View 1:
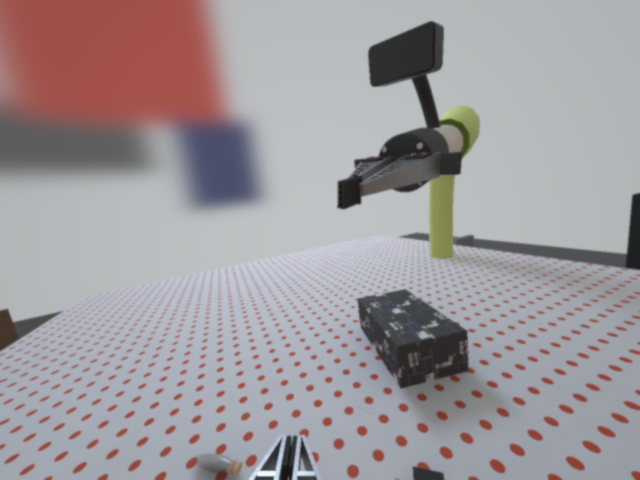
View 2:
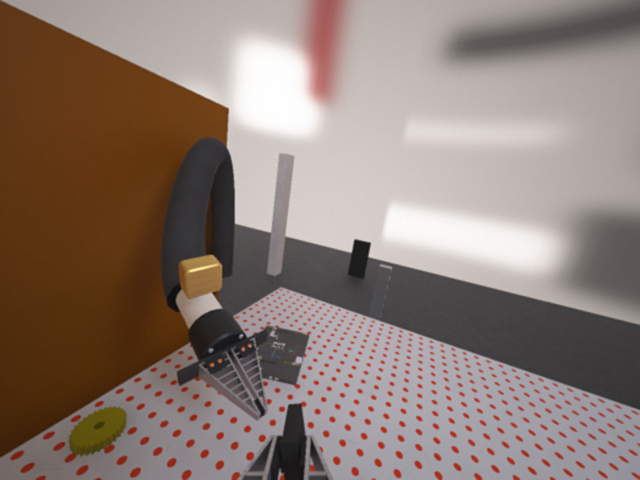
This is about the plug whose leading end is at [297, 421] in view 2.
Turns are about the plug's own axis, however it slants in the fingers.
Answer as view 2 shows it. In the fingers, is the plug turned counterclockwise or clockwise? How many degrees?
6 degrees counterclockwise
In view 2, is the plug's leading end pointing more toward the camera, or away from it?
away
